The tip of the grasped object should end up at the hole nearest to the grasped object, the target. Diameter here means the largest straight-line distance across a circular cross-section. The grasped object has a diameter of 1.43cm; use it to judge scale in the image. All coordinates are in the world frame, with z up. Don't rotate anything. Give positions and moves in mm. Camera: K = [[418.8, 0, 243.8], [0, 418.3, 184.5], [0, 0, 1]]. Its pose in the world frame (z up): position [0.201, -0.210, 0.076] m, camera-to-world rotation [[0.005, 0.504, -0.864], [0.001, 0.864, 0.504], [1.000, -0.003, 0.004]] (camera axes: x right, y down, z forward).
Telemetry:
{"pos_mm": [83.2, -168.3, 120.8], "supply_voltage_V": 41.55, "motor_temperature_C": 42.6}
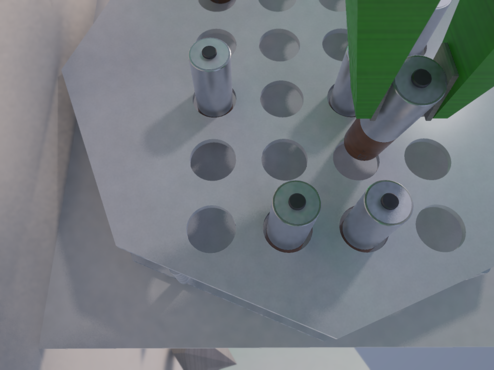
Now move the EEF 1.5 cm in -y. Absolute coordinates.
[83.2, -183.3, 120.8]
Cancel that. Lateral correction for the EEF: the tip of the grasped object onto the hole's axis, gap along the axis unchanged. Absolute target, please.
[87.7, -164.8, 118.3]
